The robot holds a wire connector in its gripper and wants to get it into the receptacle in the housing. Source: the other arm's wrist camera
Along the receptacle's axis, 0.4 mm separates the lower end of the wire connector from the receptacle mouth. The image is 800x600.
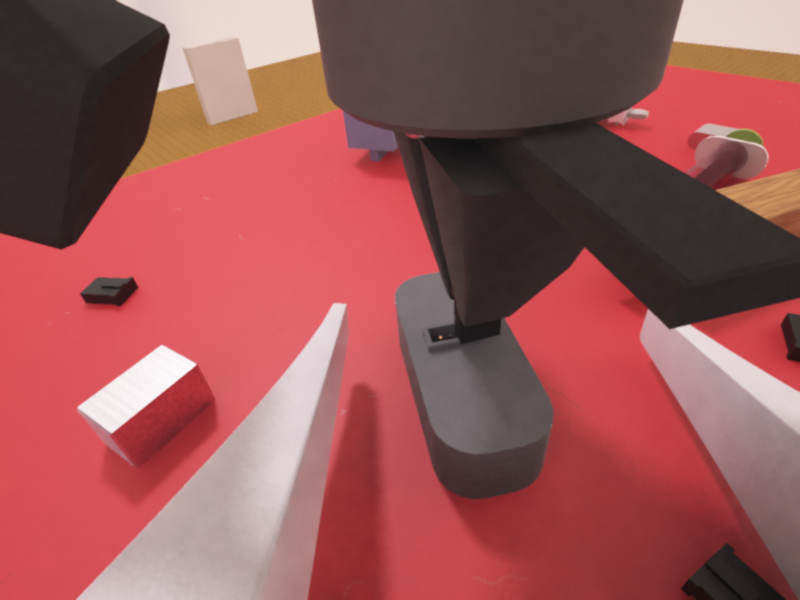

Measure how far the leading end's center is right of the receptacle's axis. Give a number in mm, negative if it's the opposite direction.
7.9
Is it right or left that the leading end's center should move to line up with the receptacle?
Left
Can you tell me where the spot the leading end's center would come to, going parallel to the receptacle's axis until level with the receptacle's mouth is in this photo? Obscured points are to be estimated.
(477, 334)
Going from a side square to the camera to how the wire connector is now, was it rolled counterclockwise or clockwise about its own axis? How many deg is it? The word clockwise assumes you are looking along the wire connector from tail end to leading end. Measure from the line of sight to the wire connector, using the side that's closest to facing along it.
Counterclockwise, 21.5°
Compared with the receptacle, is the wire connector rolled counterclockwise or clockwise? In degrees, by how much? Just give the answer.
Counterclockwise, 2.6°
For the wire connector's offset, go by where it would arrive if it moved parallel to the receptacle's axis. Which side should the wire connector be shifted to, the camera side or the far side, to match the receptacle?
The far side, 1.0 mm.
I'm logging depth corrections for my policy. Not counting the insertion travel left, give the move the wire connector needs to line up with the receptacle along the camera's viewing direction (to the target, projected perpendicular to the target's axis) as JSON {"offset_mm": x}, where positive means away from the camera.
{"offset_mm": 1.0}
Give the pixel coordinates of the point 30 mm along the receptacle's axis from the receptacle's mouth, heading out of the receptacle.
(449, 247)
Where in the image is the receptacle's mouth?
(450, 331)
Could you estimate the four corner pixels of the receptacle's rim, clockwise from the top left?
(427, 328), (467, 321), (474, 334), (432, 342)
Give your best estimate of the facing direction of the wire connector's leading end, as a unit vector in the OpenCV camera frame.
[0.10, 0.75, 0.66]
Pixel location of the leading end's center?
(477, 333)
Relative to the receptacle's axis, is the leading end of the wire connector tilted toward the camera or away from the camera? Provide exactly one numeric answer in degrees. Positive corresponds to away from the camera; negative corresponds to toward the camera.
1.8
